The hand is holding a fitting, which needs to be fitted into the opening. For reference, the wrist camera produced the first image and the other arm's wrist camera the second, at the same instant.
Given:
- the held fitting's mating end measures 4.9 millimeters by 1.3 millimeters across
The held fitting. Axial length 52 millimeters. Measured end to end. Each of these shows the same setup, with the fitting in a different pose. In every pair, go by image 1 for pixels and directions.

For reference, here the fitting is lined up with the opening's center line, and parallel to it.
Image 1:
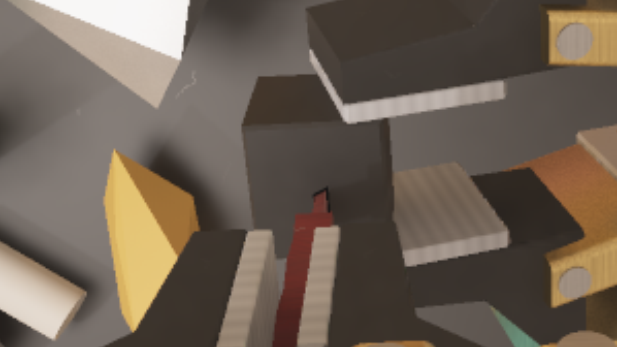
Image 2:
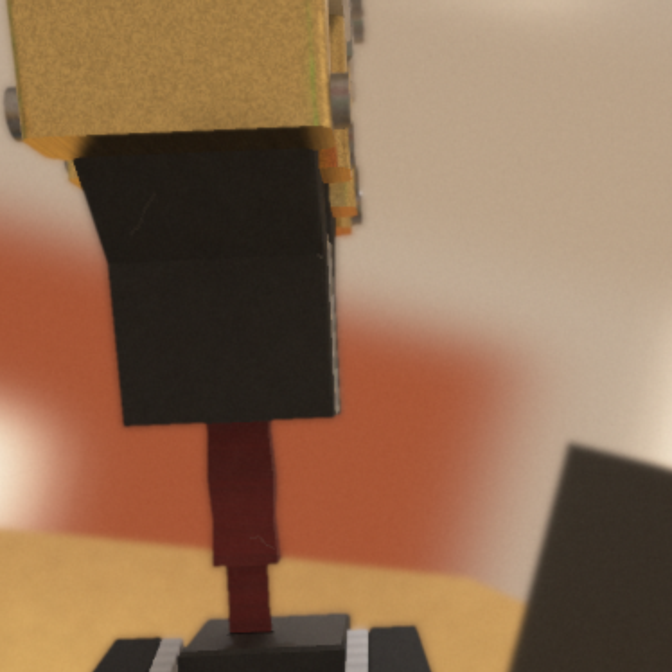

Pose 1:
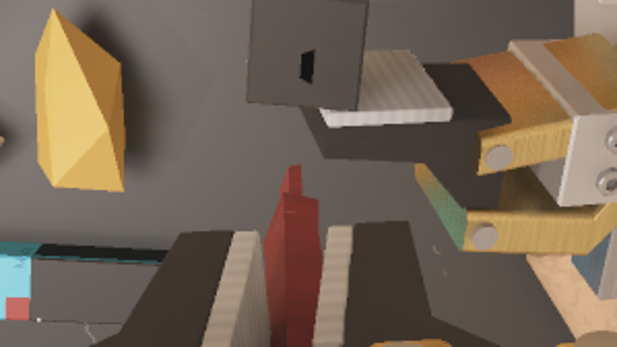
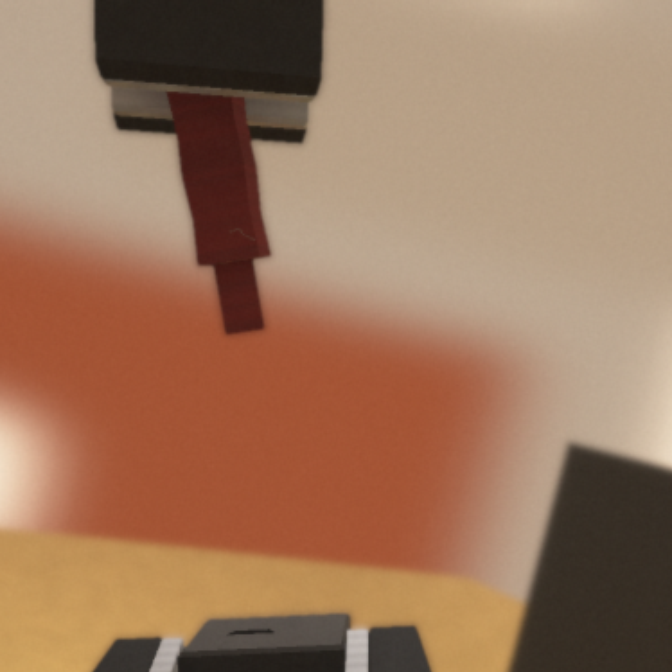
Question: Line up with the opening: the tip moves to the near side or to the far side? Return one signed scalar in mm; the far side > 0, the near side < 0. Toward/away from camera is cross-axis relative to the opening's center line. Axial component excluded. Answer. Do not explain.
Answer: +1.3
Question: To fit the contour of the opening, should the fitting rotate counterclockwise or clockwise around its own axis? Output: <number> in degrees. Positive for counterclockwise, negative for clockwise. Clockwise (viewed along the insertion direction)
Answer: +14
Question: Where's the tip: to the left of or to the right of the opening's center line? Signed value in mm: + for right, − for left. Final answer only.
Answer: -0.8
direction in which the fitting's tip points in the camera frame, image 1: [-0.15, -0.53, 0.83]

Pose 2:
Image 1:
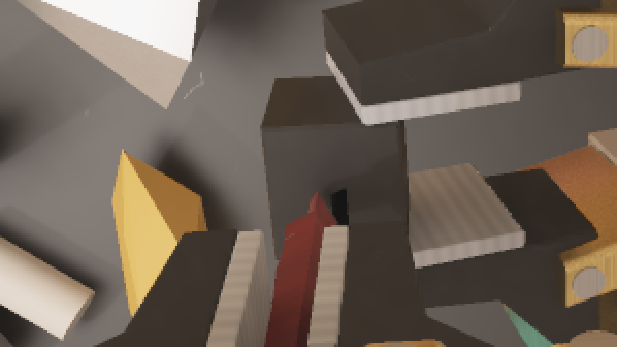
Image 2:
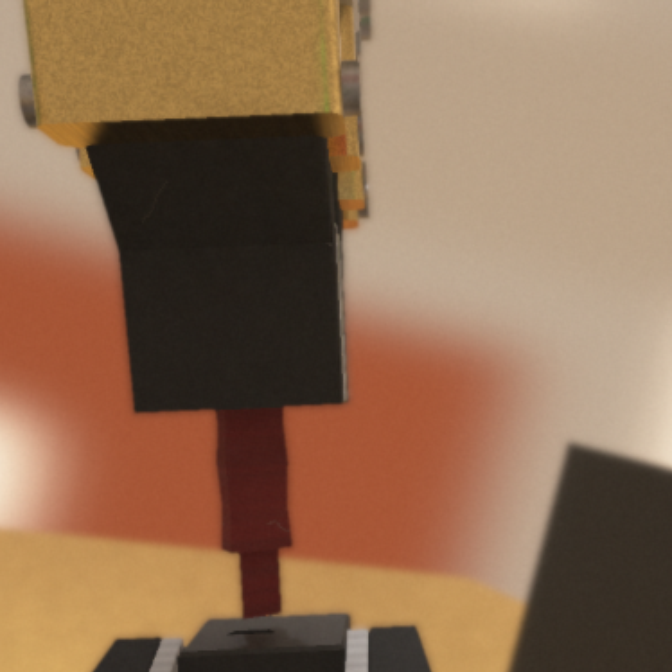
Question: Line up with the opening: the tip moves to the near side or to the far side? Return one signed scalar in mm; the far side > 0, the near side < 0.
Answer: +0.5
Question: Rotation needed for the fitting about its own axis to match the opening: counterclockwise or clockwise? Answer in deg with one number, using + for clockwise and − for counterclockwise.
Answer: +25
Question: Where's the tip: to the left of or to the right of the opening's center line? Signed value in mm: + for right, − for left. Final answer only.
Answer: -2.0
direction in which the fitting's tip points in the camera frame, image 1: [-0.04, -0.37, 0.93]

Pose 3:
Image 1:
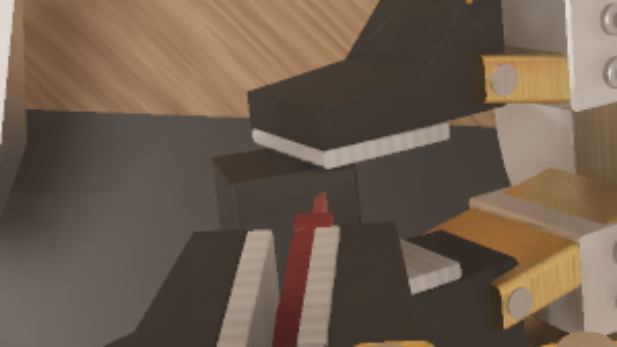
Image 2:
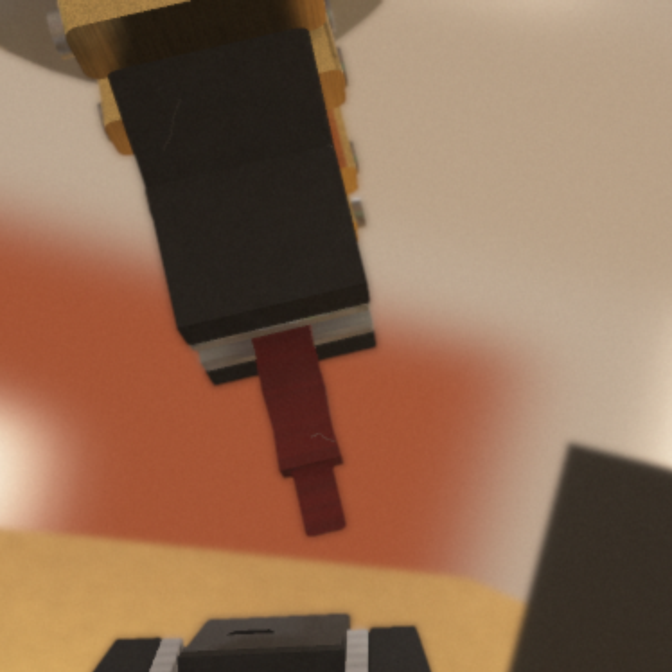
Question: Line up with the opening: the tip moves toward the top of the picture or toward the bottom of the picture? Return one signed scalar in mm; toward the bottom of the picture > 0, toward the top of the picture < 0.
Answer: +9.3
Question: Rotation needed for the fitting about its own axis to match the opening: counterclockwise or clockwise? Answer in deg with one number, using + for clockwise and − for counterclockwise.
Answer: 0
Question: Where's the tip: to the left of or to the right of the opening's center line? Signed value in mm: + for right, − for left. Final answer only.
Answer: -0.3
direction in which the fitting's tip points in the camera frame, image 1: [-0.04, -0.37, 0.93]

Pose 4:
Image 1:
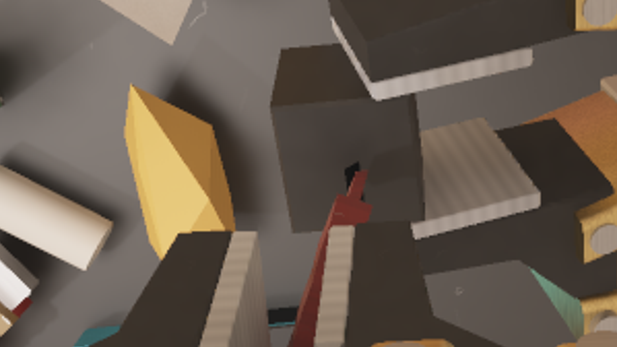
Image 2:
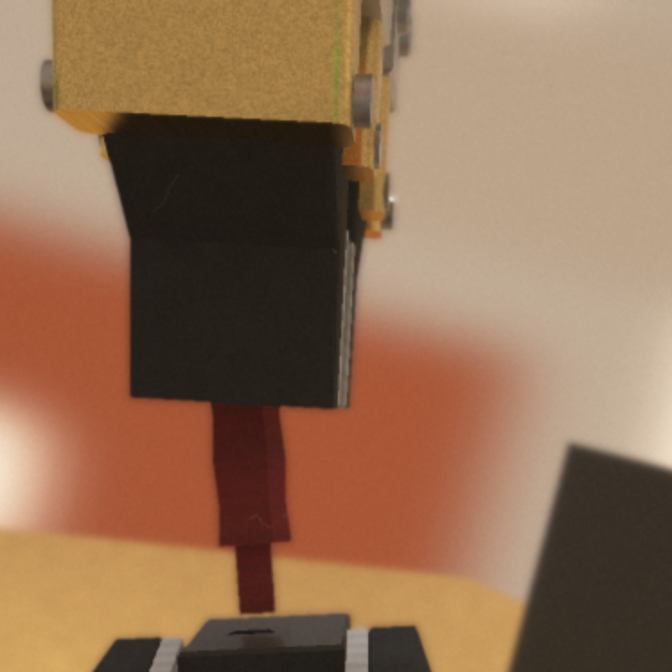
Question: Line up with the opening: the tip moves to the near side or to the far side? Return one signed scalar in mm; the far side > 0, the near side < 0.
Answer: +1.2
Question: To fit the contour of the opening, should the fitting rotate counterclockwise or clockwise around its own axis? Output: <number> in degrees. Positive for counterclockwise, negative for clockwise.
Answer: +25
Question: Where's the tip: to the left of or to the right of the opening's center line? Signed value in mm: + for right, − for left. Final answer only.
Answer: +0.3
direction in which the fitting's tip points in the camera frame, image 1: [0.08, -0.50, 0.86]

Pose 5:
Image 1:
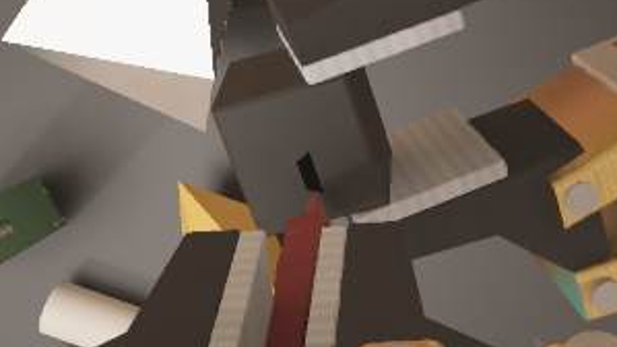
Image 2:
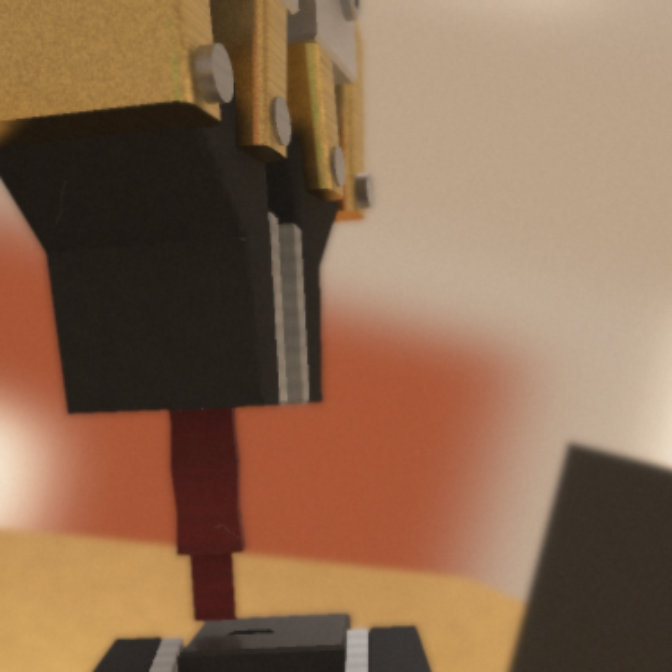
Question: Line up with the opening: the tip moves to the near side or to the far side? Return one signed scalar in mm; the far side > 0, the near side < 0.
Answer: -3.5
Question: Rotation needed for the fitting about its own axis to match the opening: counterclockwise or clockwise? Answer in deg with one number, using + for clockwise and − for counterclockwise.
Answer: +2
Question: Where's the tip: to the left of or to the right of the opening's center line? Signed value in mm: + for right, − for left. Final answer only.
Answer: +1.9
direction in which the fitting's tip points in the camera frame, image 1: [-0.05, -0.37, 0.93]
